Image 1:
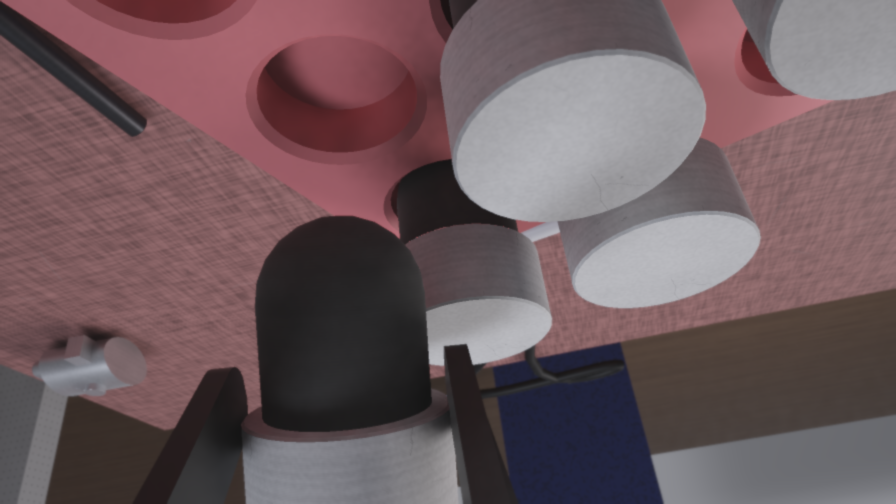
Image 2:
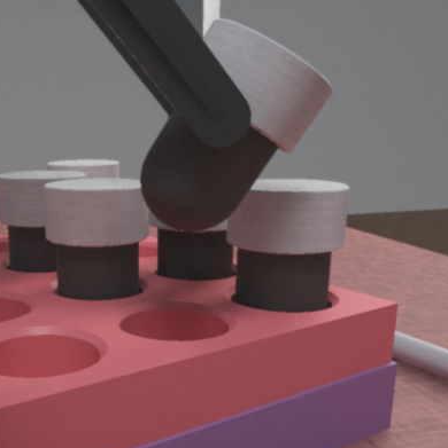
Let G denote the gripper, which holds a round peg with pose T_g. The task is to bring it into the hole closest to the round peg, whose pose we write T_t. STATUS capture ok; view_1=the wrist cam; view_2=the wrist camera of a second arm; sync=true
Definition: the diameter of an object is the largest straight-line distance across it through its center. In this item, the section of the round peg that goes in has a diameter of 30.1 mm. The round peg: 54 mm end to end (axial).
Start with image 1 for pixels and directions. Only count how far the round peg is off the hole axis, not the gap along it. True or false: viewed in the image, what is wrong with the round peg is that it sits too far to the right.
False

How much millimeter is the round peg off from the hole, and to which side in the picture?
0.9 mm to the left

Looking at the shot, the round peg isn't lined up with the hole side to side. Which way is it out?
Left

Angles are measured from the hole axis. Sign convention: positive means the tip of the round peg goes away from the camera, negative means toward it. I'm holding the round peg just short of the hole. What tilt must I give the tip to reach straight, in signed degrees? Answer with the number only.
32

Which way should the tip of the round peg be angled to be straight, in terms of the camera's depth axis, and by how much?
Away from the camera, 32°

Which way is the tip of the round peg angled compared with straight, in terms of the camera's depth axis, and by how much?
Toward the camera, 32°

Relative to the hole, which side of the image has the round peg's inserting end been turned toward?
Left

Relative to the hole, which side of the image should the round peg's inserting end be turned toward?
Right

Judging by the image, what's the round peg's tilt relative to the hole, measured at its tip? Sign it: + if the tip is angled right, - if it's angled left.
-3°

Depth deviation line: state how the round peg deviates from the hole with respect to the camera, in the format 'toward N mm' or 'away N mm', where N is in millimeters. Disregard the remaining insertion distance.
toward 3.0 mm
